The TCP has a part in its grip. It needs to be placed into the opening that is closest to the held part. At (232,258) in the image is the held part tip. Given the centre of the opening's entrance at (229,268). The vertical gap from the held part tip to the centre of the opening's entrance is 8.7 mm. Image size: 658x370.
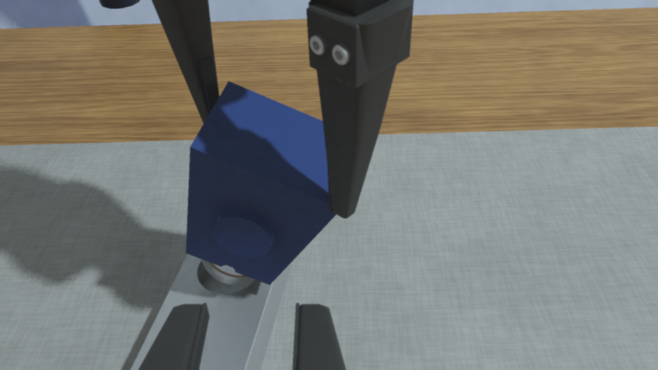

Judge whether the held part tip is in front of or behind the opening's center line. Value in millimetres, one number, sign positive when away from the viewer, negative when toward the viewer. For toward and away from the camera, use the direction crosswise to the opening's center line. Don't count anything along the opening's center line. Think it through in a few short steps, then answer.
Leading end at (232,258), opening at (229,268)
Gap along the axis ≈ 8.7 mm
Pushed straight in, it lands at (234,270)
Its miss has a component of 3.4 px toward the viewer
Scale that way ≈ 1.51 px/mm
Offset = 3.4 / 1.51 = 2.3 mm
=> -2.3
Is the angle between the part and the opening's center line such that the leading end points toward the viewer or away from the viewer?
away
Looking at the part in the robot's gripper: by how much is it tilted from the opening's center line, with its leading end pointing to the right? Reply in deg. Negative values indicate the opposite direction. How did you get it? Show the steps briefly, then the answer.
Leading end at (232,258)
50 mm back along its center line: (259,193)
If it were straight, that would be at (214,179)
The difference has a component of 40.4 px to the right
At about 2.4 px/mm, that's 40.4 / 2.4 = 16.8 mm
Its tail end leans asin(16.8 / 50) = 20° that way, so its leading end points to the left
=> -20
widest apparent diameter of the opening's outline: 64 px
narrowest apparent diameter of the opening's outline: 47 px
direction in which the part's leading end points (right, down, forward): [-0.35, 0.63, 0.69]
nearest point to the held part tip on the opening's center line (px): (226,256)
